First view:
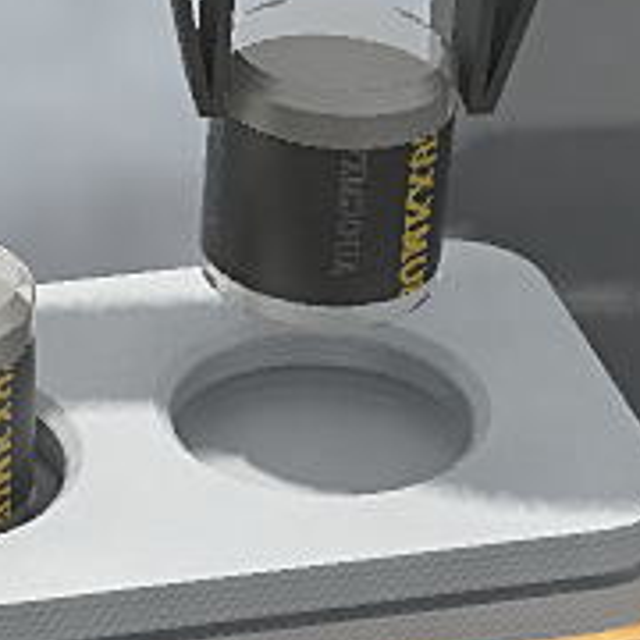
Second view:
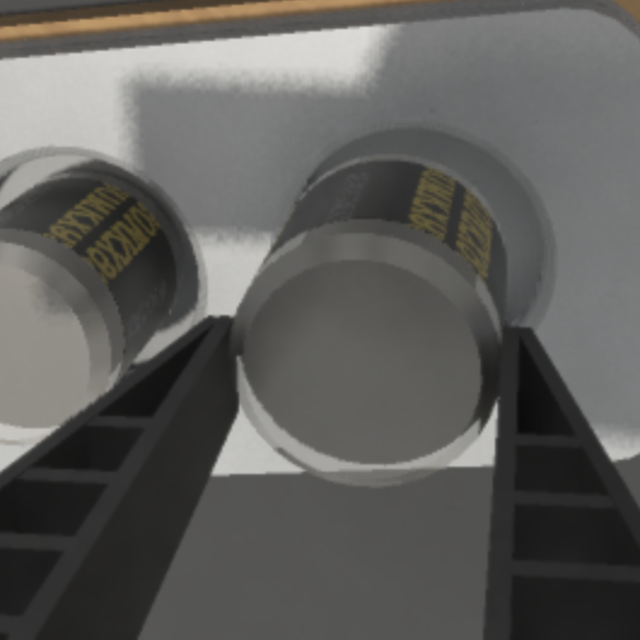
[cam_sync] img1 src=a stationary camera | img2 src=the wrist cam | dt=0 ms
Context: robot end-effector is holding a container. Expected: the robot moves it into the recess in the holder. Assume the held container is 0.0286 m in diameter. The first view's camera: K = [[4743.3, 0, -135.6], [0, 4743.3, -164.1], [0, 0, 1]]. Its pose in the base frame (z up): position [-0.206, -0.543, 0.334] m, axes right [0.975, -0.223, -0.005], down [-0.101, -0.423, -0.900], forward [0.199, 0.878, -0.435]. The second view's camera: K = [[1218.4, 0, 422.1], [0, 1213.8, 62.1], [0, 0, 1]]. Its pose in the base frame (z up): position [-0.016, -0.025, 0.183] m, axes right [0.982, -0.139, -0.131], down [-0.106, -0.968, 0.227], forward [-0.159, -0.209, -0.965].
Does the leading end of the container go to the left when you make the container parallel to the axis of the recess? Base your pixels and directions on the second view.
No
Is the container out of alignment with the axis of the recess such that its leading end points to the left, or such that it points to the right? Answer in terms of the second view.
Left
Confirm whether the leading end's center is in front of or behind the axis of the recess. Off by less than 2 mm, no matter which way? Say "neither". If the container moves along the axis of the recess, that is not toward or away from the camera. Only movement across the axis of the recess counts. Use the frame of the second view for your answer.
In front
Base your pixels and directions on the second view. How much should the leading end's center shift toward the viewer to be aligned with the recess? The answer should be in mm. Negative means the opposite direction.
-5.3
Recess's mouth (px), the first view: (322, 401)
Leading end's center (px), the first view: (316, 280)
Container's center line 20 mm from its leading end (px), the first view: (329, 132)
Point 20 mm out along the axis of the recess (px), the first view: (328, 257)
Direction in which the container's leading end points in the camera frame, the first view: [-0.04, 0.91, 0.42]
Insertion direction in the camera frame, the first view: [0.00, 0.90, 0.43]
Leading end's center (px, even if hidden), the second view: (395, 255)
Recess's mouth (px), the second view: (412, 257)
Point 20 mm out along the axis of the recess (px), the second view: (389, 319)
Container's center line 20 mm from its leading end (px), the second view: (376, 322)
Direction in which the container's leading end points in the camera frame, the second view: [0.09, -0.22, 0.97]
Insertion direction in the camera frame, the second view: [0.13, -0.23, 0.97]
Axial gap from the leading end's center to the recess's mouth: 13.5 mm
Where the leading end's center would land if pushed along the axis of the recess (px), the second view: (410, 218)
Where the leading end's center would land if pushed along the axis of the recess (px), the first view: (312, 376)
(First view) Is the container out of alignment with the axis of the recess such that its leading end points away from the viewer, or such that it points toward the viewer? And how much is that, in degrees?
1 degree toward
